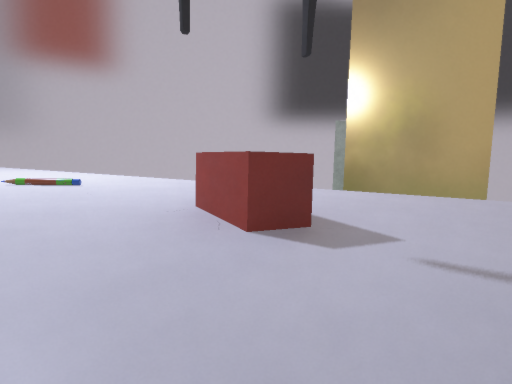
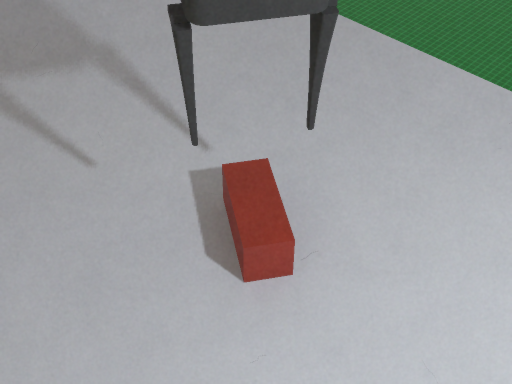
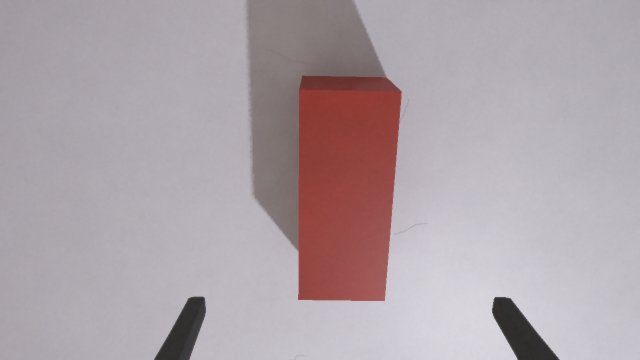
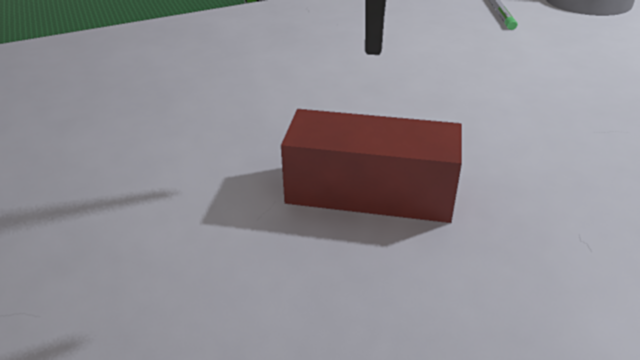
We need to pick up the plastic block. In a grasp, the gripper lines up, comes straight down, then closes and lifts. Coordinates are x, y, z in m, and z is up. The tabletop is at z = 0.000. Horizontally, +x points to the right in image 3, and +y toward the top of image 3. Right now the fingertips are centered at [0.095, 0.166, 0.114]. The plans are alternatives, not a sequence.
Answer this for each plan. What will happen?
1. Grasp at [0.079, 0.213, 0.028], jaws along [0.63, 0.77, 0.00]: A finger catches its edge, and pushes it aside.
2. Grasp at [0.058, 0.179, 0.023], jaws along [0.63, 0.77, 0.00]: A finger hits the plastic block on the way in.
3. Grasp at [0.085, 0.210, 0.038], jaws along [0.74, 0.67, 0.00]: It slips out as the fingers close.
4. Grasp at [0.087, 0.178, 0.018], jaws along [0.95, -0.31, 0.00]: It's held firmly, and lifts cleanly.
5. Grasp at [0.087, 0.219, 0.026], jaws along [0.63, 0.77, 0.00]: It slips out as the fingers close.
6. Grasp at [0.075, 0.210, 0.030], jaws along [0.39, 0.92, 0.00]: A finger catches its edge, and pushes it aside.
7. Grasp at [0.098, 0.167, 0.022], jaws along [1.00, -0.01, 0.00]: It's held firmly, and lifts cleanly.
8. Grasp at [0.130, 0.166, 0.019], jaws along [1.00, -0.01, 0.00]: A finger hits the plastic block on the way in.
